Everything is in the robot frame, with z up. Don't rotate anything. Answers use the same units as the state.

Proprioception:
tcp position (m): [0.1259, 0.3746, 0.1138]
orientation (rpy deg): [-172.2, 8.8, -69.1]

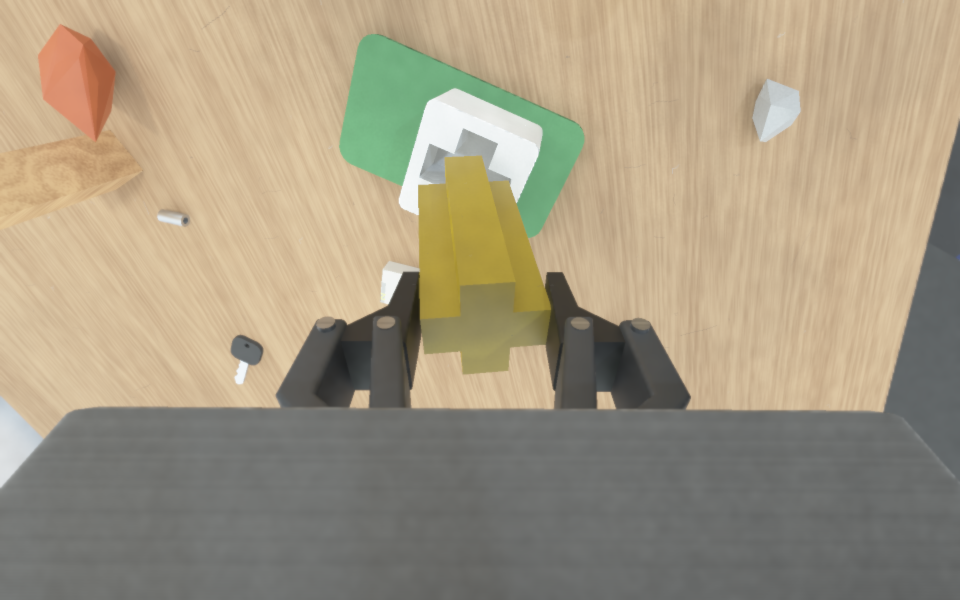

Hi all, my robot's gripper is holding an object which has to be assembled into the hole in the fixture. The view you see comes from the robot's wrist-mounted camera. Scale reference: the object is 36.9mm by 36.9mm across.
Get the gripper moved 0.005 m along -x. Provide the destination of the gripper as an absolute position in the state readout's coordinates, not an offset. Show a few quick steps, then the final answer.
Now at [0.1259, 0.3746, 0.1138]
Move by [-0.0050, 0.0000, 0.0000]
x: 0.1259 - 0.0050 = 0.1209
y: 0.3746 + 0.0000 = 0.3746
z: 0.1138 + 0.0000 = 0.1138
=> [0.1209, 0.3746, 0.1138]
